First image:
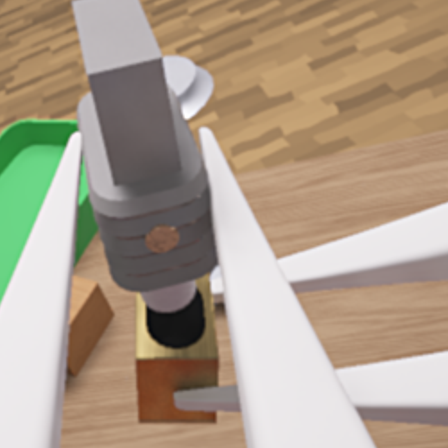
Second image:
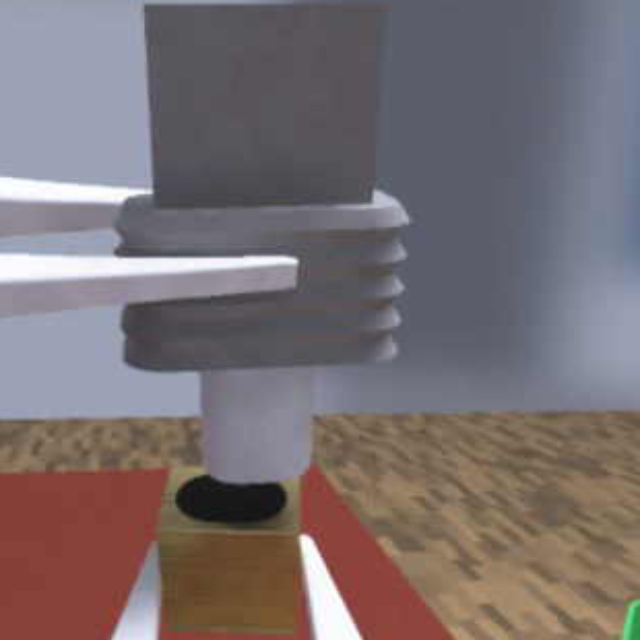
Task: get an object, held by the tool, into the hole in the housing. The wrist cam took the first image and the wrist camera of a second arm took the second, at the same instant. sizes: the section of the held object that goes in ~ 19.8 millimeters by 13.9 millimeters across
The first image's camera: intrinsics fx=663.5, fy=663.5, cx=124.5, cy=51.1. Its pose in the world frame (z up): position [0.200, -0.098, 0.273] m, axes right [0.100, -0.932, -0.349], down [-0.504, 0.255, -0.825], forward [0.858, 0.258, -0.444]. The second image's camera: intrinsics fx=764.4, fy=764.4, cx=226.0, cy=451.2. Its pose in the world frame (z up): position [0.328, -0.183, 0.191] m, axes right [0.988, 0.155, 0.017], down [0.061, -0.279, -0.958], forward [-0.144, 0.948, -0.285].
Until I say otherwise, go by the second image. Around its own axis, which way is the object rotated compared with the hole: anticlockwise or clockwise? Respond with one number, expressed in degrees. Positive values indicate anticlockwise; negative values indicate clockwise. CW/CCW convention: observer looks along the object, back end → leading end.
10.2
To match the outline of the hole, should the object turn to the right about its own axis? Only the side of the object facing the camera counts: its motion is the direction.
no
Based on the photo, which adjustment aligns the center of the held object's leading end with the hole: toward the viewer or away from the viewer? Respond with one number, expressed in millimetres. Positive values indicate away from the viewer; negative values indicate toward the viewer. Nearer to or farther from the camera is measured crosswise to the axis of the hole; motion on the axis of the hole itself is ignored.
-1.7
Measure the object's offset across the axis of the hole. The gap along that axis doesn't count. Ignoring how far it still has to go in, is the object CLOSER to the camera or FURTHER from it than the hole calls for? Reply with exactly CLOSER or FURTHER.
FURTHER
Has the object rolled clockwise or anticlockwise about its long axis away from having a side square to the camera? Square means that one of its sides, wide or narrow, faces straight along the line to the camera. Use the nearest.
anticlockwise
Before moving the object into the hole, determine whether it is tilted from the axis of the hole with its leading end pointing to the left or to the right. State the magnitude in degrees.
left, 1.1 deg
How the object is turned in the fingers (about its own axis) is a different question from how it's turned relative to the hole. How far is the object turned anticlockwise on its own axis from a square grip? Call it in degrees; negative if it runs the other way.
8.7
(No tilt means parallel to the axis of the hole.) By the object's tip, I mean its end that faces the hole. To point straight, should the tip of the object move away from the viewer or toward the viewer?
away
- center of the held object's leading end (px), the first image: (165, 280)
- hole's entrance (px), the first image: (174, 312)
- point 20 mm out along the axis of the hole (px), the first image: (174, 254)
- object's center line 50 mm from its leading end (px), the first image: (131, 118)
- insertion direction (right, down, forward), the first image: [0.04, 0.86, 0.50]
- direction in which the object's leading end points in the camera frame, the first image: [0.17, 0.86, 0.48]
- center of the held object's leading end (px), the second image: (256, 465)
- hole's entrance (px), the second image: (231, 497)
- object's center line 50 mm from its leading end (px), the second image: (258, 176)
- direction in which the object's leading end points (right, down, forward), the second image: [0.01, 0.89, 0.45]
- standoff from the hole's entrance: 5.9 mm
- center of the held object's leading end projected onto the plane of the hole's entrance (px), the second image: (256, 490)
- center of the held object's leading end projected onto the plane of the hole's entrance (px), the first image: (166, 296)
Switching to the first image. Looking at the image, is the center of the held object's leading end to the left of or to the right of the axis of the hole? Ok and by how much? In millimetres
left, 2.2 mm
